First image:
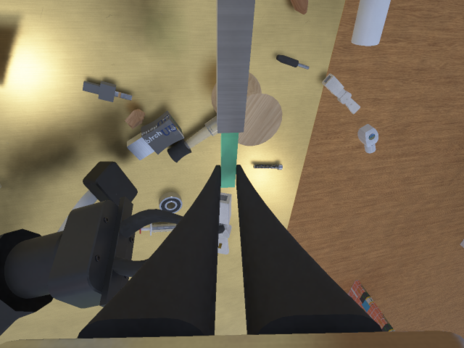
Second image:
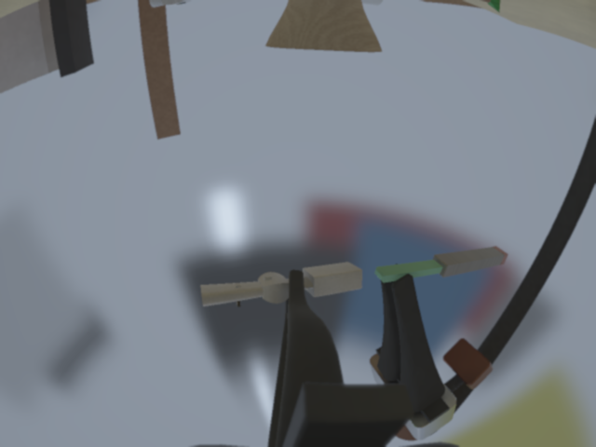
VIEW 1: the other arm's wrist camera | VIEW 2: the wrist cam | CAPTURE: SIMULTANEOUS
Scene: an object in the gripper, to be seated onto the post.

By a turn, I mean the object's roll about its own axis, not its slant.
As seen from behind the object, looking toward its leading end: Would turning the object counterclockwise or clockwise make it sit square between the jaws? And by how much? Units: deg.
Clockwise, 17 deg

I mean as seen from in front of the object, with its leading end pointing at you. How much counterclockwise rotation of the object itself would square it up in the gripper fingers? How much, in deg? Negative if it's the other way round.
17
